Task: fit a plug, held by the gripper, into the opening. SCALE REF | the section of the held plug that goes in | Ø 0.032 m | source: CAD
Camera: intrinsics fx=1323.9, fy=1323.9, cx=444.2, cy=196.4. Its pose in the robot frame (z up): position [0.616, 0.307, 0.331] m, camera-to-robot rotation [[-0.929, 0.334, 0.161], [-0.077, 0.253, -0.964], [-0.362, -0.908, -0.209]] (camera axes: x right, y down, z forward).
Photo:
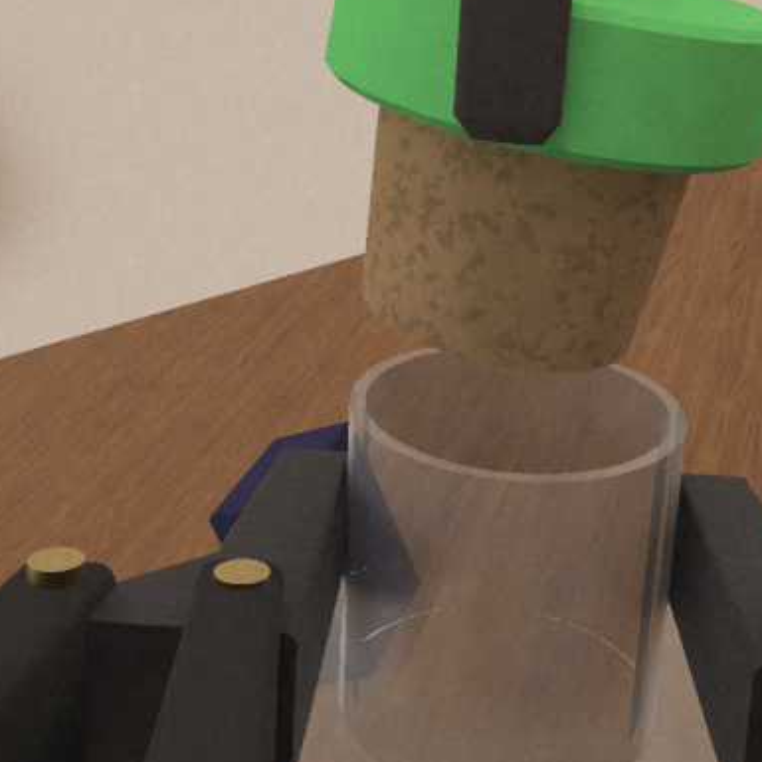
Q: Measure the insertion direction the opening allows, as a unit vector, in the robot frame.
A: [0.41, 0.00, -0.91]

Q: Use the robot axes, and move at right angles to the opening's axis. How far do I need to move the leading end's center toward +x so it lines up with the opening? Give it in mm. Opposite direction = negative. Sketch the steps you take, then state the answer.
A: Move to the right ≈ 2.9 mm, along [-0.91, -0.01, -0.41]
Move away from the viewer ≈ -0.2 mm, along [0.01, -1.00, 0.00]
x: 2.9 × -0.91 + -0.2 × 0.01 = -2.6 mm
So: -2.6

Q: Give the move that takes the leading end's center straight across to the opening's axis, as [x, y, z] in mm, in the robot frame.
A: [-2.7, 0.2, -1.2]

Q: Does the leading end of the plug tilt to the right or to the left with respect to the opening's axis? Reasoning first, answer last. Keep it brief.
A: Leading end at (495, 312)
10 mm back along its center line: (515, 223)
If it were straight, that would be at (501, 221)
The difference has a component of 13.8 px to the right
At about 9.65 px/mm, that's 13.8 / 9.65 = 1.4 mm
Its tail end leans asin(1.4 / 10) = 8° that way, so its leading end points to the left
So: left

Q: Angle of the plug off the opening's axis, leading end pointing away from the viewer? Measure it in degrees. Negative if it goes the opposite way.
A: 1

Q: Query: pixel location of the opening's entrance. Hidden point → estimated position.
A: (517, 403)

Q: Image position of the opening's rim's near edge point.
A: (513, 472)

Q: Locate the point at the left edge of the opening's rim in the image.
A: (366, 392)

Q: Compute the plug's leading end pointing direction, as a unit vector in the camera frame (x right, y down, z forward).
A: [-0.19, 0.94, 0.27]

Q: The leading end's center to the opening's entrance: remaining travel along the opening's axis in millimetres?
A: 10.1 mm

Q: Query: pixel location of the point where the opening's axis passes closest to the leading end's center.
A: (523, 315)

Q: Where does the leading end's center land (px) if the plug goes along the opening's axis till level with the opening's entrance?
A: (489, 400)
